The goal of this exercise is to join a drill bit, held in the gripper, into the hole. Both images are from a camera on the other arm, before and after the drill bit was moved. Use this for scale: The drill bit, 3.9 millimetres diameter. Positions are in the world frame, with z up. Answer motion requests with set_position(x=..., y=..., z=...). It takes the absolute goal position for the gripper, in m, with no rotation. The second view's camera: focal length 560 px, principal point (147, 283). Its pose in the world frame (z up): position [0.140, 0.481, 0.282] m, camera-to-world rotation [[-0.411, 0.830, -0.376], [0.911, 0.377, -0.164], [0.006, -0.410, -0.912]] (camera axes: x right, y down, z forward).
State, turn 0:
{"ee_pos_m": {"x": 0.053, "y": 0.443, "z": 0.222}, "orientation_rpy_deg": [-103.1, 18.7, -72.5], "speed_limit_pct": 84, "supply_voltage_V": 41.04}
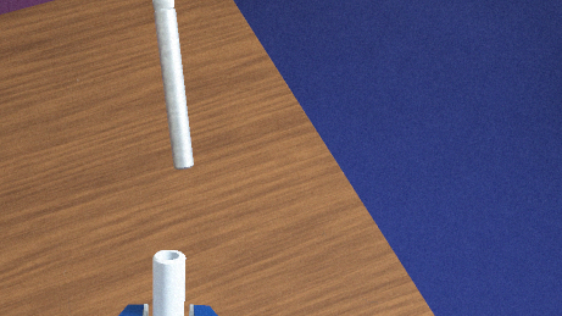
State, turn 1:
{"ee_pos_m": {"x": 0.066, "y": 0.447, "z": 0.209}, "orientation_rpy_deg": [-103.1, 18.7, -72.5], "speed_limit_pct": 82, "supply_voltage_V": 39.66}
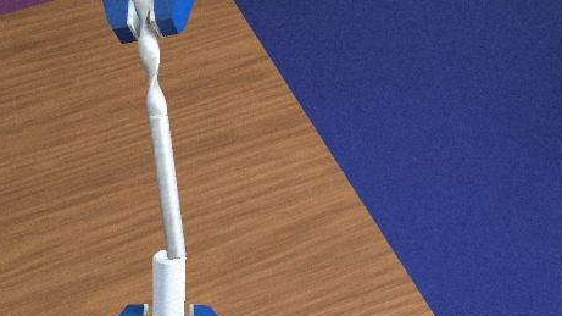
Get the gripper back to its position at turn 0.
set_position(x=0.053, y=0.443, z=0.222)
